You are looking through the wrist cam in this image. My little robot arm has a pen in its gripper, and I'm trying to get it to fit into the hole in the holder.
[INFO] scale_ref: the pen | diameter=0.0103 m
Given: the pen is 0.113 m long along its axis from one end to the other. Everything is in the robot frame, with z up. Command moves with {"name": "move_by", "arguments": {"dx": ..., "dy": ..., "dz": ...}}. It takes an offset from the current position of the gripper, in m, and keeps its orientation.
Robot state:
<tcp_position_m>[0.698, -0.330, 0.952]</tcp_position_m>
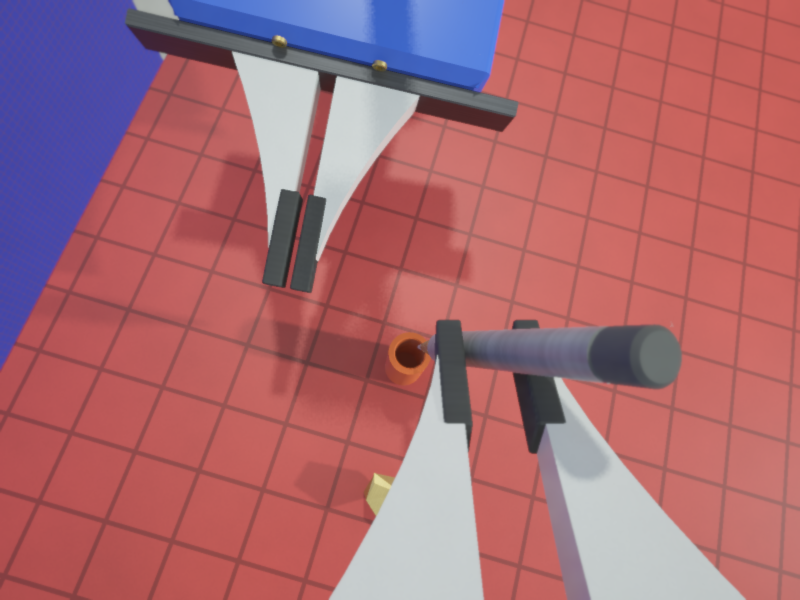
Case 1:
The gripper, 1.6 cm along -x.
{"name": "move_by", "arguments": {"dx": -0.016, "dy": 0.000, "dz": 0.000}}
